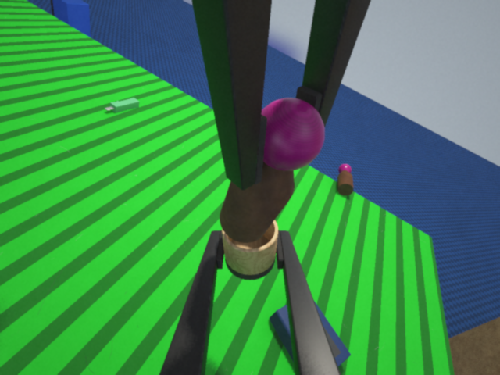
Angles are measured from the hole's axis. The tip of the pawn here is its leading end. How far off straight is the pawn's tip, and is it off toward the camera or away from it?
16°, away from the camera
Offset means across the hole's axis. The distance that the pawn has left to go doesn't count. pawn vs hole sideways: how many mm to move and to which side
2.8 mm, right
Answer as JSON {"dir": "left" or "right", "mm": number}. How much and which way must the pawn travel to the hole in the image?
{"dir": "right", "mm": 2.8}
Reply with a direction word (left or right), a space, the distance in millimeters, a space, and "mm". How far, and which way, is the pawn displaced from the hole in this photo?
left 2.8 mm
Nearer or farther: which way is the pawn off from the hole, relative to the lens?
Nearer
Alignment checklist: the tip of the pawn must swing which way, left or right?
right
